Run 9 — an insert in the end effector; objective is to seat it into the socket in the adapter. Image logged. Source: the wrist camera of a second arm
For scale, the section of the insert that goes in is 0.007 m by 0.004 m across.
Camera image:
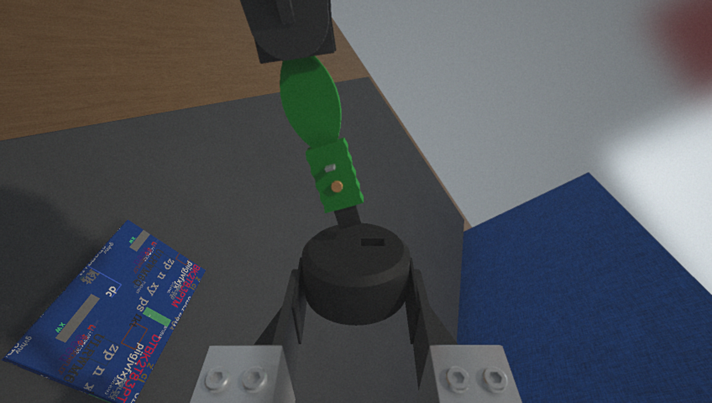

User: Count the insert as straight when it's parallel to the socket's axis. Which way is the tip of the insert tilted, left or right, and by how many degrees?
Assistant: Right, 16 degrees
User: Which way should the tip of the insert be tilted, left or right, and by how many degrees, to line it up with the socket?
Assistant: Left, 16 degrees
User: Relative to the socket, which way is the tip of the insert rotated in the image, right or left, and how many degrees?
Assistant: Right, 16 degrees
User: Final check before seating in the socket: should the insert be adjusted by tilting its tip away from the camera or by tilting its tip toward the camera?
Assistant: It should be adjusted by tilting its tip 7° away from the camera.
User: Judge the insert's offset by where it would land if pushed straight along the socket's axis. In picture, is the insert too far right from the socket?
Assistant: No
